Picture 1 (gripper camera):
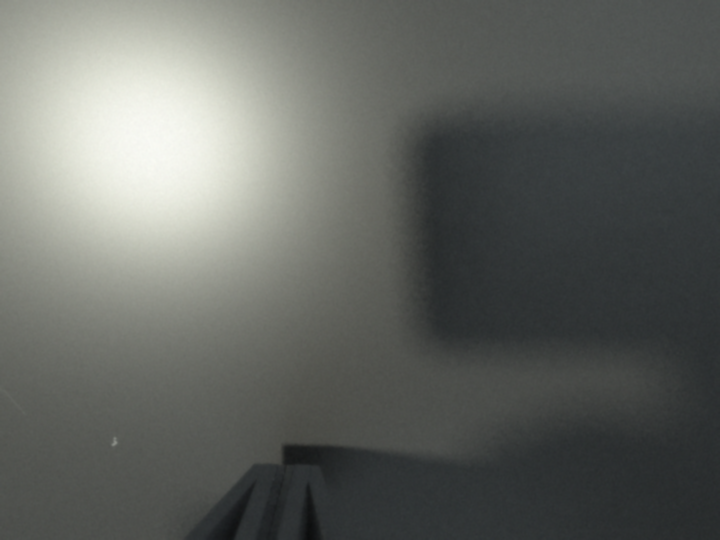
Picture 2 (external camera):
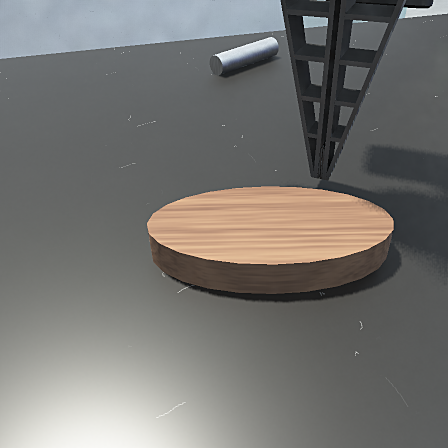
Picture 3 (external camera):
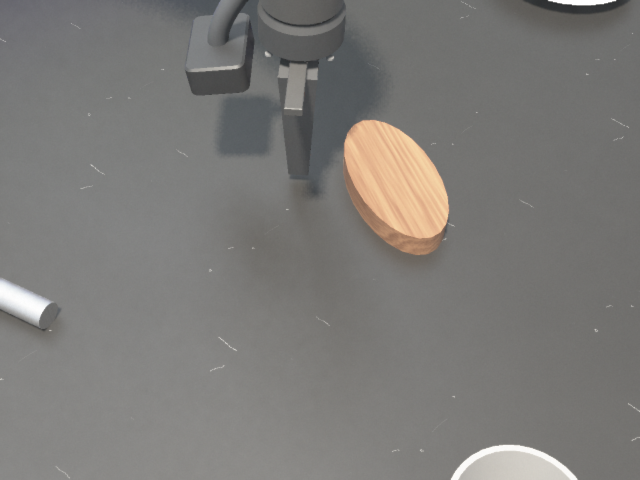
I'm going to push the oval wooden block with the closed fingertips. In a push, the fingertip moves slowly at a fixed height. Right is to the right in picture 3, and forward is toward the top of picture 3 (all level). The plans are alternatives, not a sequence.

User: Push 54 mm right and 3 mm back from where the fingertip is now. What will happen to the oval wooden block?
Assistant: It slides, and turns clockwise by about 15° (seen from above).

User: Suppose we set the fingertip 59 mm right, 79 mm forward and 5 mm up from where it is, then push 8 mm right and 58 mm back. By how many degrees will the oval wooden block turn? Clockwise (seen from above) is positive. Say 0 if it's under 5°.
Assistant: 0

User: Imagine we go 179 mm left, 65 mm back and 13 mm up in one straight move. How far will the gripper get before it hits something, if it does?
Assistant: All the way
